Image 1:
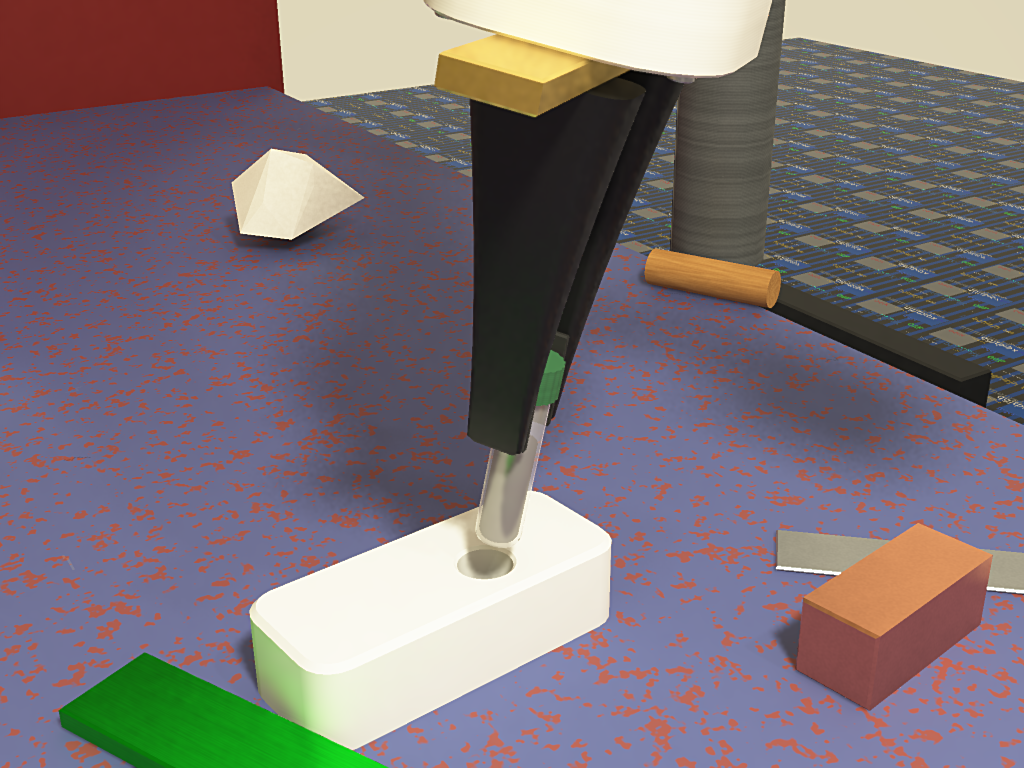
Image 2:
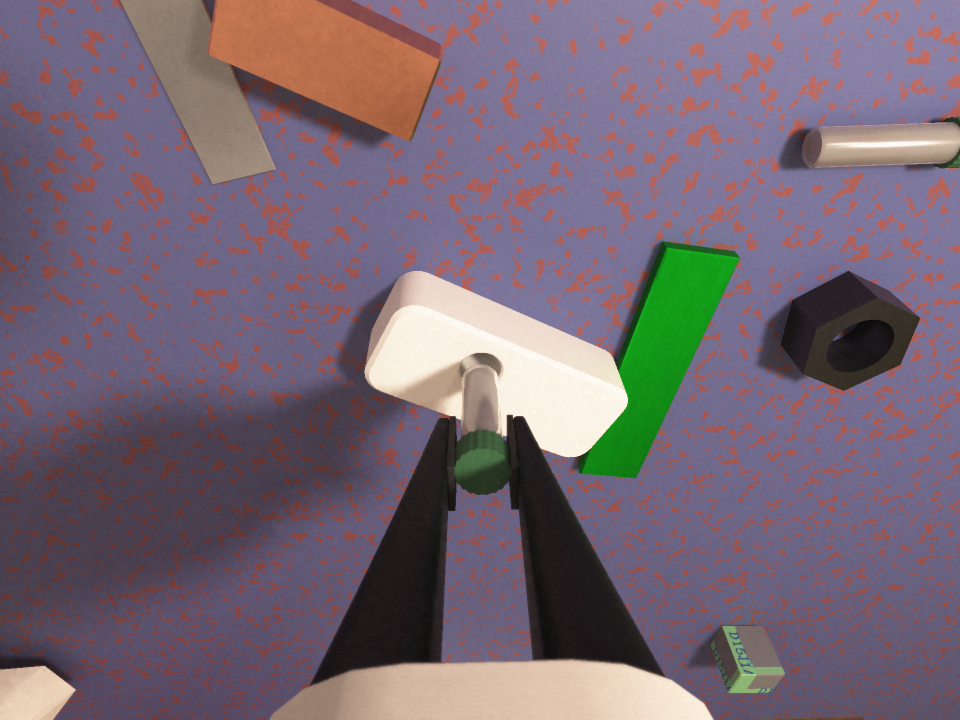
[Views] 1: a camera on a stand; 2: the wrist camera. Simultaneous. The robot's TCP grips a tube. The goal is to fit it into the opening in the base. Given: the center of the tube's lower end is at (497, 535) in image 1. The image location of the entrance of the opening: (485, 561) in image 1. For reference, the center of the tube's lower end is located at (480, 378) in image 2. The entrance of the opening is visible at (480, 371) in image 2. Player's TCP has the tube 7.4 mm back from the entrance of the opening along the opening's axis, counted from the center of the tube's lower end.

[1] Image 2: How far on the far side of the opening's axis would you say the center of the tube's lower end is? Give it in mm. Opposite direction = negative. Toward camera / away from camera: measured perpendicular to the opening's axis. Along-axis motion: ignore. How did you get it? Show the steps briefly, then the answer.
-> Image 2: tip at (480, 378), opening at (480, 371)
Image 1: tip at (497, 535), opening at (485, 561)
Let g be the gap along the axis, d the offset away from image 2's camera, and s the offset to the right in image 2
s ≈ -0.2 mm
In image 2 it looks 2.2 mm out along the axis: 0.62 g + 0.79 d = 2.2
In image 1 it looks 2.9 mm across the axis (right is positive): -0.93 d - 0.37 s = 2.9
Solving: g = 7.4 mm, d = -3.0 mm
=> -3.0
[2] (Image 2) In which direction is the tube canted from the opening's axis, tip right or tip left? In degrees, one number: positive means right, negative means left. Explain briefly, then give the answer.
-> Tip at (480, 378)
30 mm back along its center line: (481, 435)
If it were straight, that would be at (485, 452)
The difference has a component of 2.8 px left
At about 3.95 px/mm, that's 2.8 / 3.95 = 0.7 mm
Its rear end leans asin(0.7 / 30) = 1° that way, so its tip points right
=> 1
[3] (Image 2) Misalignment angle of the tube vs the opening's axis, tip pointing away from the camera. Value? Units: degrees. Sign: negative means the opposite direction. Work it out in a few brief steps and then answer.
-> If it were straight, the tube would be seen about 39° from end-on
It's seen about 28° from end-on
Its rear end leans 39 - 28 = 11° closer to the camera, so its tip points farther from the camera
=> 11
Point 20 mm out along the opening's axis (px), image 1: (483, 485)
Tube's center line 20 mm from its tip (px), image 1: (513, 460)
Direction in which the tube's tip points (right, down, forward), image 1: [-0.18, 0.88, 0.45]
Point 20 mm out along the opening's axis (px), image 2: (483, 414)
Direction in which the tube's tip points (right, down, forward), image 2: [-0.01, -0.45, 0.90]
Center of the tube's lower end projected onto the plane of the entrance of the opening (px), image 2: (479, 363)
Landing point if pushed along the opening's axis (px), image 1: (497, 563)
